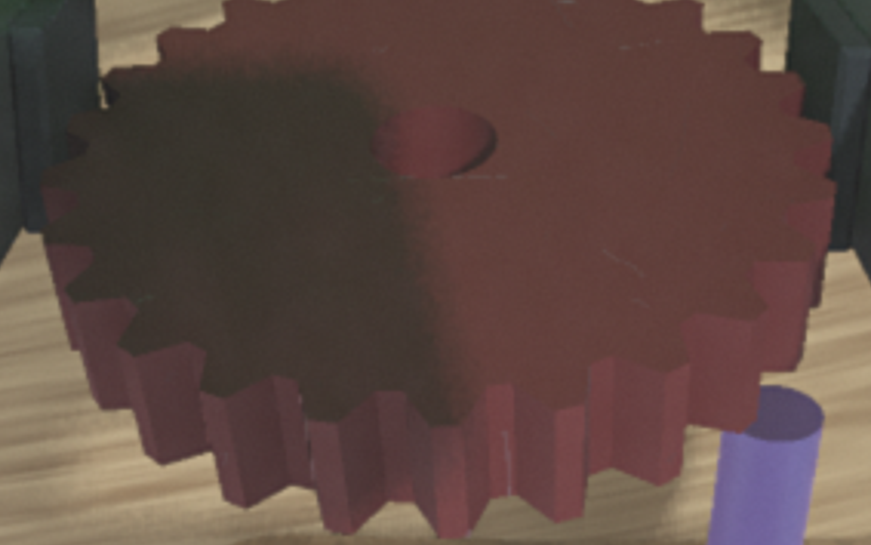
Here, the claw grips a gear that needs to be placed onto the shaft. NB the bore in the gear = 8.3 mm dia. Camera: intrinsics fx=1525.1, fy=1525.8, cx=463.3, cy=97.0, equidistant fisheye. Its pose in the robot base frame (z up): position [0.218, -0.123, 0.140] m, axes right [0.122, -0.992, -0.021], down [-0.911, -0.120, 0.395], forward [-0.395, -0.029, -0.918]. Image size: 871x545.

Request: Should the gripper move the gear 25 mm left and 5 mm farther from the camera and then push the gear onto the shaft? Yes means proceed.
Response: No. That move goes the wrong way. Tilt the gear's tail end 10.0° farther from the camera, pivoting on its leading end. Shift the gear 25 mm right and 5 mm farther from the camera. Then slide it straight on.
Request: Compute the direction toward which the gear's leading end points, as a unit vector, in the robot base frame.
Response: [-0.97, -0.16, -0.17]
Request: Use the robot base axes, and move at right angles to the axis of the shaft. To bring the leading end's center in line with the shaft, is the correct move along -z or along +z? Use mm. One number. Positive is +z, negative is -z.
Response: -2
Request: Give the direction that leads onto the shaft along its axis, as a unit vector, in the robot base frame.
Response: [-0.99, -0.11, 0.00]
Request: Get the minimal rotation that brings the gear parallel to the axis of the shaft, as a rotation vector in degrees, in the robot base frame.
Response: [-1, 10, -3]
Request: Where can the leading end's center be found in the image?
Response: x=441, y=248
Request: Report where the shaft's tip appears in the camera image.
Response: x=774, y=412
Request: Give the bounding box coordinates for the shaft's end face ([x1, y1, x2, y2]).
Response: [724, 384, 824, 442]
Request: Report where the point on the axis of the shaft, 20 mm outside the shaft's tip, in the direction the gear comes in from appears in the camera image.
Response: x=804, y=172
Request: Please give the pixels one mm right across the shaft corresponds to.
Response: 13.2
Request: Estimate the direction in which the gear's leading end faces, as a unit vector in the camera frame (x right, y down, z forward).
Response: [0.04, 0.84, 0.54]
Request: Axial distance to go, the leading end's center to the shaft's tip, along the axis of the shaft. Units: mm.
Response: 15 mm
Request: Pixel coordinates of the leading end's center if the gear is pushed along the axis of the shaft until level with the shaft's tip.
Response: x=440, y=426
